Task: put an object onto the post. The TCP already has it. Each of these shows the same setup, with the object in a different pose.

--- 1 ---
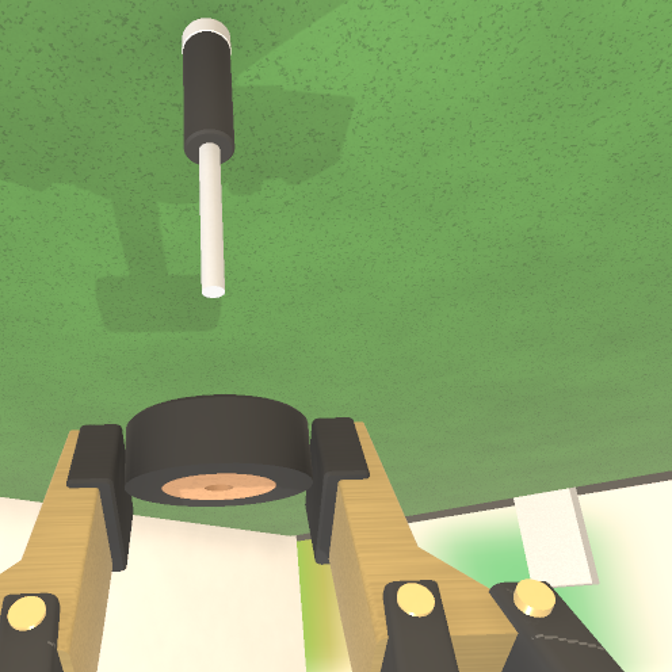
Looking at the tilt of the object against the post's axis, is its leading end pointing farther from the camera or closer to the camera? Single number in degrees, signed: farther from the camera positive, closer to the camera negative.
0

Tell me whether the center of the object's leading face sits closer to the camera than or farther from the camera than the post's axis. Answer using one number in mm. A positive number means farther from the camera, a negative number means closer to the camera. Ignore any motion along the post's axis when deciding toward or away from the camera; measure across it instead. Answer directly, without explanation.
0
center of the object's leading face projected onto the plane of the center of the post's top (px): (213, 291)

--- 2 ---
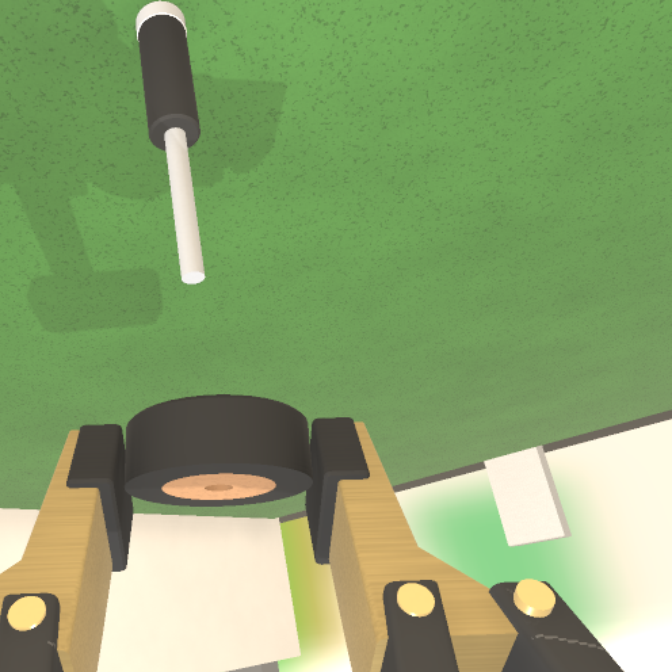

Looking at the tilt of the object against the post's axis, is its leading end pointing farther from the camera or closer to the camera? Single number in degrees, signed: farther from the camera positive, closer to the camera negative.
1

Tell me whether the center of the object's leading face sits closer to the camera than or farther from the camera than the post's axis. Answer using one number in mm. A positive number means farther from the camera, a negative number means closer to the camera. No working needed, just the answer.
1
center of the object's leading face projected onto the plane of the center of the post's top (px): (198, 280)

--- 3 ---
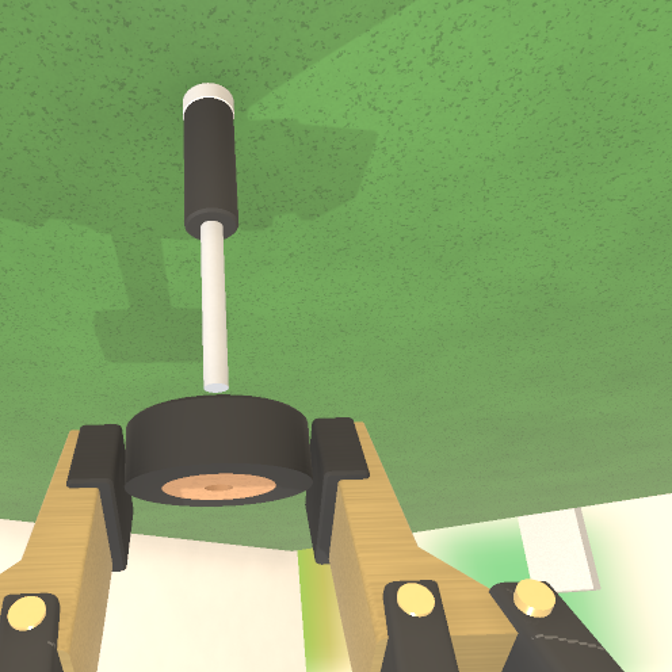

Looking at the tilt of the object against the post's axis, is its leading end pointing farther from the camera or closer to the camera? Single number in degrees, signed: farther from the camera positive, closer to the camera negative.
0

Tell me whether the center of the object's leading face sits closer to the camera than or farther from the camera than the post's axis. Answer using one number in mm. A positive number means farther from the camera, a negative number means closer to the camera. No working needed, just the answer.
0
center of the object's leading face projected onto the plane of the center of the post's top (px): (216, 388)

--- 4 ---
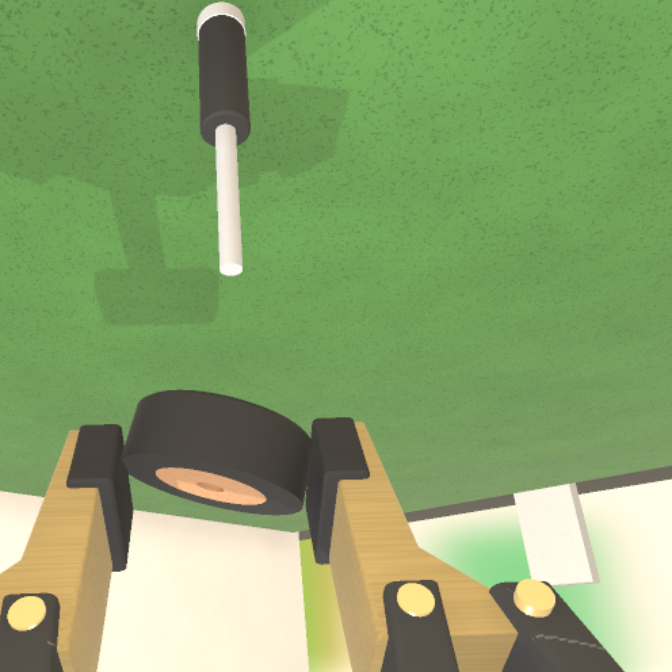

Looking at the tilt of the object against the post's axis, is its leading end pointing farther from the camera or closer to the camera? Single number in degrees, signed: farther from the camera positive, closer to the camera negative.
1

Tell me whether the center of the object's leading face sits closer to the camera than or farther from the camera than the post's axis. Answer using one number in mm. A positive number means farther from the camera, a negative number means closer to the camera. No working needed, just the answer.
0
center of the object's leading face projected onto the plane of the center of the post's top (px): (220, 270)

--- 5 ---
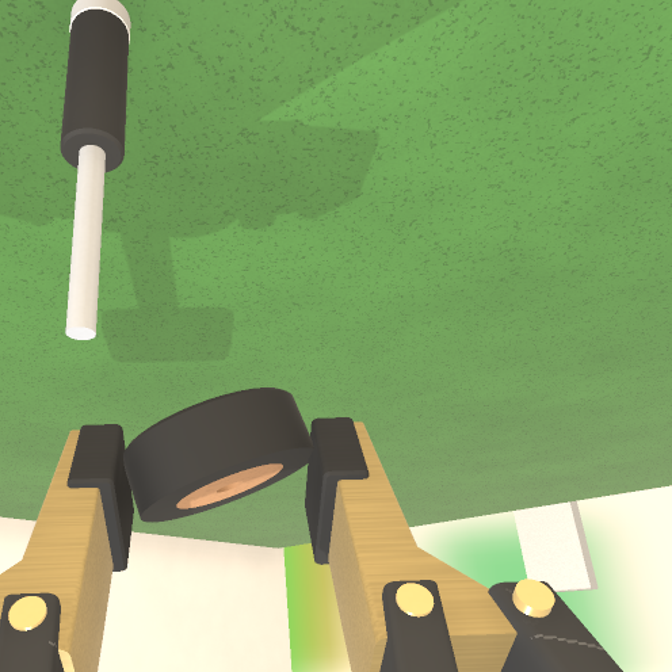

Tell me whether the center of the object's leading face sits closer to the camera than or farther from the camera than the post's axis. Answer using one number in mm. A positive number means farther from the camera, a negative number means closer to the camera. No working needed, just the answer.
18
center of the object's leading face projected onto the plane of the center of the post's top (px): (207, 378)

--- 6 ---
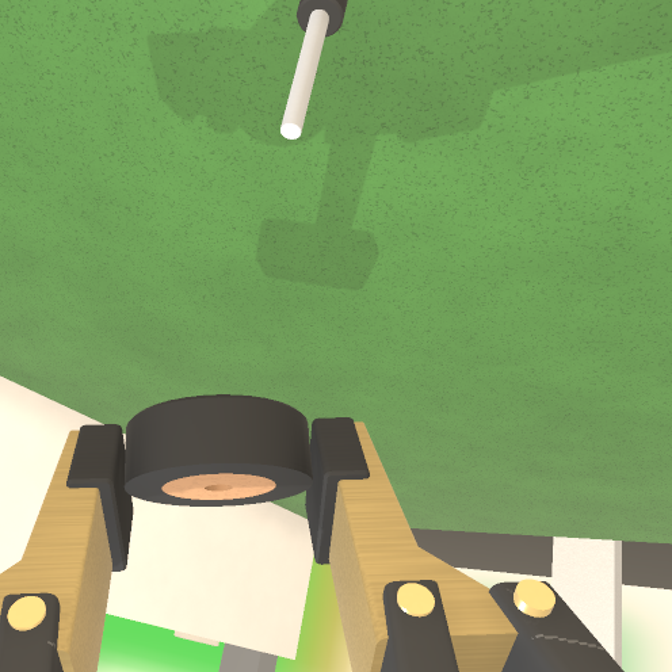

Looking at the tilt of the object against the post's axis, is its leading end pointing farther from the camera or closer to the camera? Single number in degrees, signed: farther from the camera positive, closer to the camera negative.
2

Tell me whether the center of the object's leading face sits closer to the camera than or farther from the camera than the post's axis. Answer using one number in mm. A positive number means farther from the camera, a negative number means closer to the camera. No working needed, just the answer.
2
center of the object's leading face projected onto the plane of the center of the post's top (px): (290, 137)

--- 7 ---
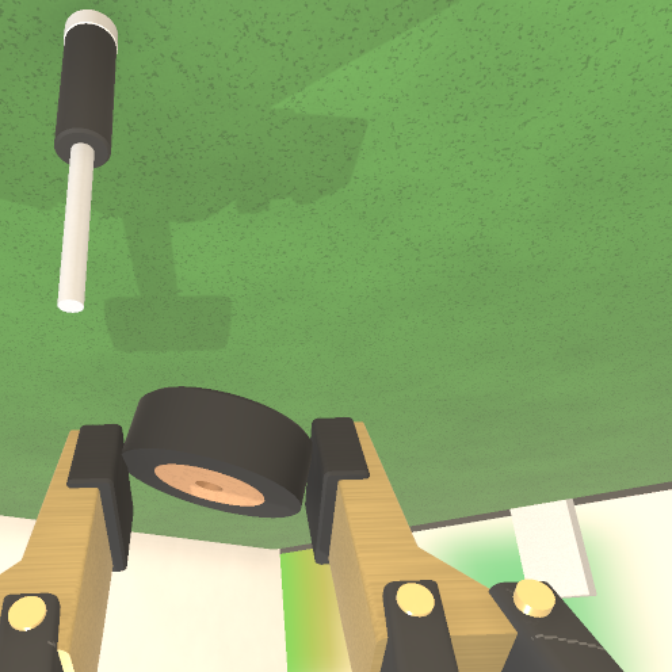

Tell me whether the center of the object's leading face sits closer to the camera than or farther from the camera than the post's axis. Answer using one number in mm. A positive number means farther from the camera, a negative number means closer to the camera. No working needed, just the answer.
7
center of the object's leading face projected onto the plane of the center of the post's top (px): (222, 328)

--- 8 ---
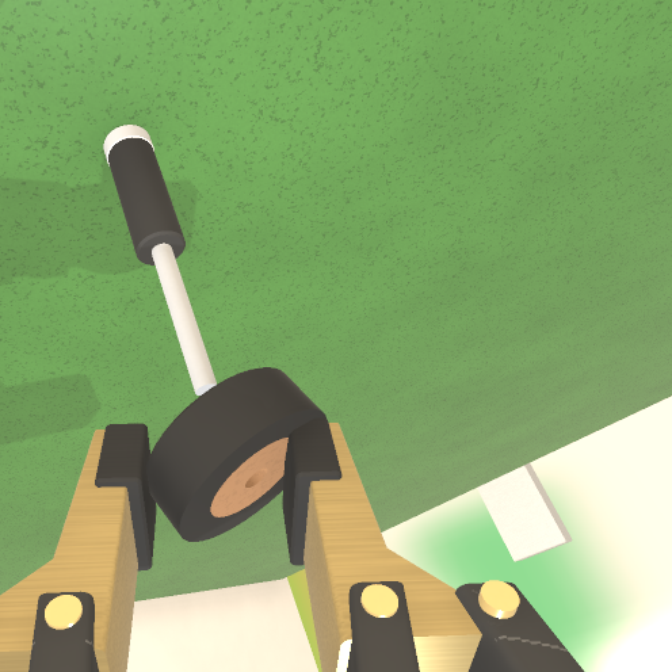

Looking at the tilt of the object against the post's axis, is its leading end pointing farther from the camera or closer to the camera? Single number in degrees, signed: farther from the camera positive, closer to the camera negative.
4

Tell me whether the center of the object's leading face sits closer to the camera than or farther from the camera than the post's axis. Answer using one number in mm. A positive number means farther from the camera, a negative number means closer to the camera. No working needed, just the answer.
-5
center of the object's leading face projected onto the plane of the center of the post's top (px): (201, 381)
